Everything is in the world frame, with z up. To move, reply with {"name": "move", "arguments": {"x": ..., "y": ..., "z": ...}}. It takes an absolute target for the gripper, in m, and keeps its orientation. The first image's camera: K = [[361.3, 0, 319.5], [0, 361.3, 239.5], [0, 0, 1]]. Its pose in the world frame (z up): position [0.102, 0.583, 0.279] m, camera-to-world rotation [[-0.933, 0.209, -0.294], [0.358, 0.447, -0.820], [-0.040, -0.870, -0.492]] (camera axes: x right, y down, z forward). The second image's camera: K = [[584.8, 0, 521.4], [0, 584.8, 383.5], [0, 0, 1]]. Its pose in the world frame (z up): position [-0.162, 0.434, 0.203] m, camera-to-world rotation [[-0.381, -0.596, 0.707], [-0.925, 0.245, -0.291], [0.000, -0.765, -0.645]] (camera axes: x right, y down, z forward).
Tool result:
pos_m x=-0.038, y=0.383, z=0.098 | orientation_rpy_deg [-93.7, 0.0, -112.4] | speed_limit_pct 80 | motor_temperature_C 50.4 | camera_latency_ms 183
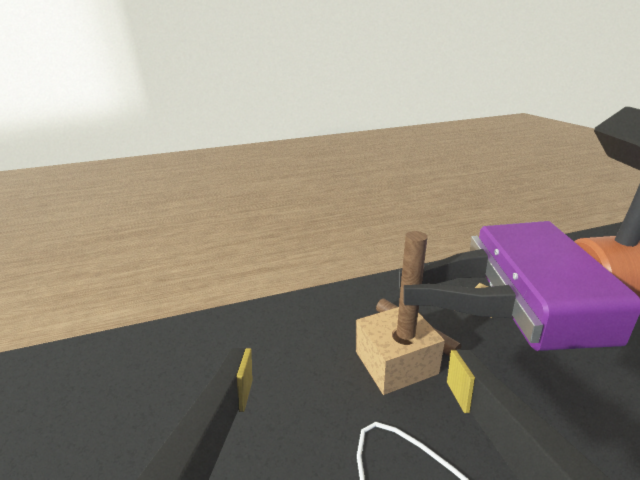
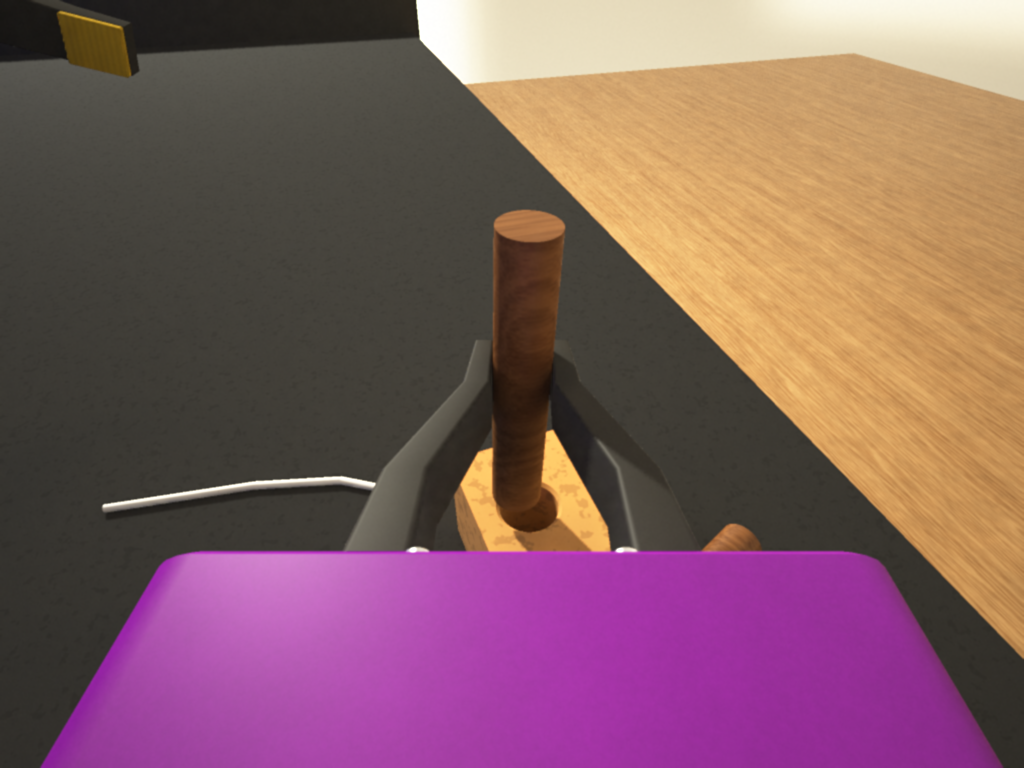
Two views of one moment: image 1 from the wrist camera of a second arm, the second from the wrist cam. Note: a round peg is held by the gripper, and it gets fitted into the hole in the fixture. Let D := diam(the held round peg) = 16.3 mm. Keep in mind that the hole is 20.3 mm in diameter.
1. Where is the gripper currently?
x=-0.038, y=0.383, z=0.098
